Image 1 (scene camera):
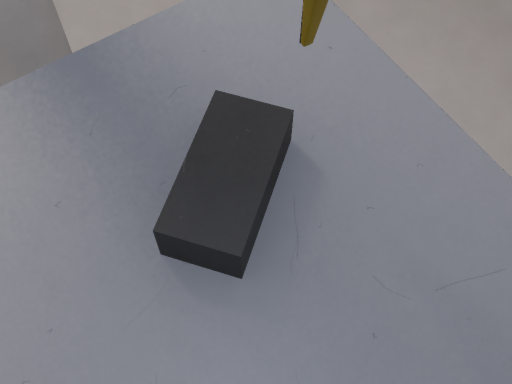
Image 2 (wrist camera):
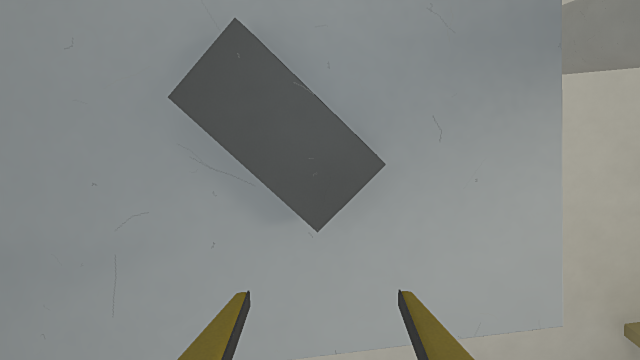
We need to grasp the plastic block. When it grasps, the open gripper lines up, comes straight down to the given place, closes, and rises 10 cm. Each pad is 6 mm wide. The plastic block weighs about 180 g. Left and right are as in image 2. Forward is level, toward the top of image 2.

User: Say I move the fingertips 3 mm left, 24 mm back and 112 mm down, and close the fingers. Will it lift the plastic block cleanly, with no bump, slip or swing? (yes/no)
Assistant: no

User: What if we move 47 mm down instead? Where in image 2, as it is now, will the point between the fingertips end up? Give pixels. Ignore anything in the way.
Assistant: (323, 242)
